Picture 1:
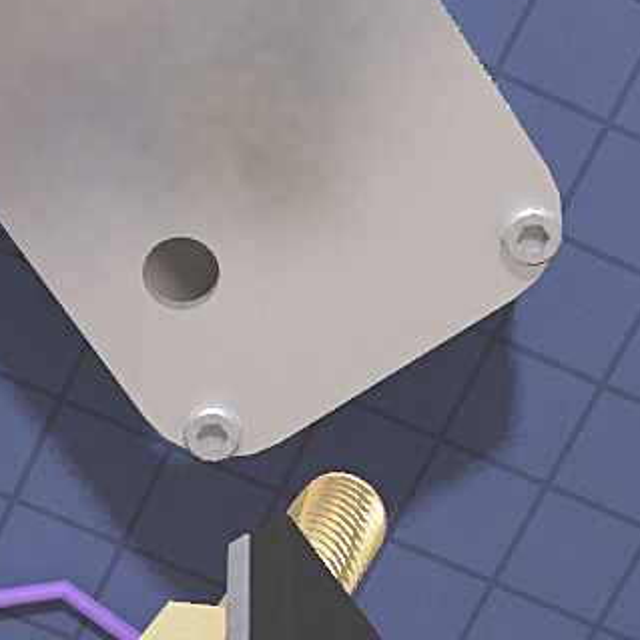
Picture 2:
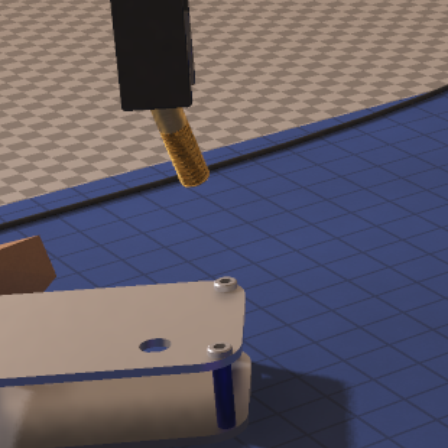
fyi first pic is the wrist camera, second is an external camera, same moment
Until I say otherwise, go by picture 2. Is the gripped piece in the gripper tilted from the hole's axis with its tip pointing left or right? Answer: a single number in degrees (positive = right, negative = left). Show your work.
Tip at [195, 178]
20 mm back along its center line: [169, 117]
If it were straight, that would be at [188, 106]
The difference has a component of 20.1 px left
At about 3.96 px/mm, that's 20.1 / 3.96 = 5.1 mm
Its rear end leans asin(5.1 / 20) = 15° that way, so its tip points right
=> +15

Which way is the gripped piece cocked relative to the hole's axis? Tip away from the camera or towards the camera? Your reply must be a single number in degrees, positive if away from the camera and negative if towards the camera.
+12

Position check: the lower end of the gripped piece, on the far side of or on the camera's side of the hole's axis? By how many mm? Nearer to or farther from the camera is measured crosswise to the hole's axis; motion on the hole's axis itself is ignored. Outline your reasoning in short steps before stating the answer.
Picture 2: tip at [195, 178], hole at [155, 345]
Picture 1: tip at [343, 514], hole at [181, 273]
Let g be the gap along the axis, d the offset away from picture 2's camera, and s the offset to the right in picture 2
s ≈ 14.6 mm
In picture 2 it looks 41.7 mm out along the axis: 0.9 g + 0.43 d - 0.01 s = 41.7
In picture 1 it looks 18.4 mm out along the axis: 0.35 g - 0.69 d + 0.64 s = 18.4
Solving: g = 42.5 mm, d = 8.4 mm
=> 8.4 mm to the far side
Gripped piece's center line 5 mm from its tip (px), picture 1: [326, 539]
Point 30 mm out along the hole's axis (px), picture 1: [166, 387]
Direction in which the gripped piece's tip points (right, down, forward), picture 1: [0.31, -0.15, 0.94]
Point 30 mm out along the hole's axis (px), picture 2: [144, 240]
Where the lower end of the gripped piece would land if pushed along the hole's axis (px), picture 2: [209, 326]
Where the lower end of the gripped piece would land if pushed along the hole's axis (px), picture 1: [323, 325]
